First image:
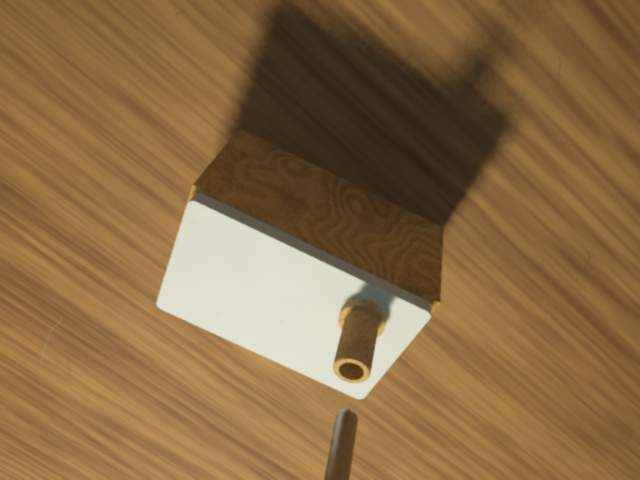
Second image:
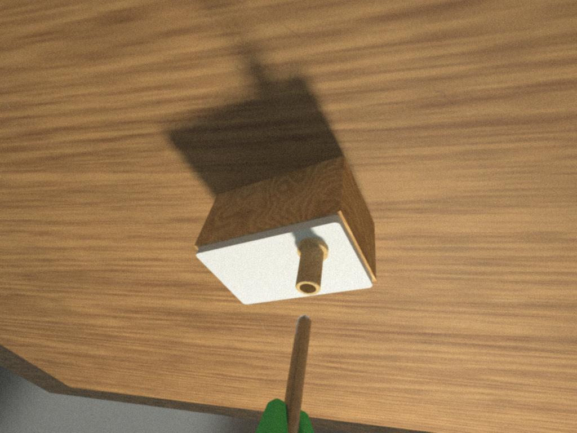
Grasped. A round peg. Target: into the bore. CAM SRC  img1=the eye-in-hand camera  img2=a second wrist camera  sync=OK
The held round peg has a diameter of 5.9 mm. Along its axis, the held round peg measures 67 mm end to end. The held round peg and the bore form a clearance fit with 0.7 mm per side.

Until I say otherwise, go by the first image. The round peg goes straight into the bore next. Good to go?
No. Swing the round peg's back end 2.1° to the far side, pivoting on its tip. Move the round peg 1.4 mm left and 0.8 mm to the far side. Then guide it straight in.
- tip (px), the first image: (348, 411)
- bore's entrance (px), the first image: (351, 371)
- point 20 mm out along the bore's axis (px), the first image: (338, 430)
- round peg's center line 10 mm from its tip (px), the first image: (342, 443)
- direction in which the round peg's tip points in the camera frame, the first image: [0.18, -0.54, 0.82]
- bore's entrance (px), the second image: (307, 288)
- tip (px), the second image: (305, 316)
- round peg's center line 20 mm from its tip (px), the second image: (298, 364)
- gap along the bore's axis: 14.2 mm
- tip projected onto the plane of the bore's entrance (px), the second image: (308, 286)
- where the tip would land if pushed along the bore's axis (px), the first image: (356, 370)
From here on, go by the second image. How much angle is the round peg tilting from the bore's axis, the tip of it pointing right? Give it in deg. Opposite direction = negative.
0.5
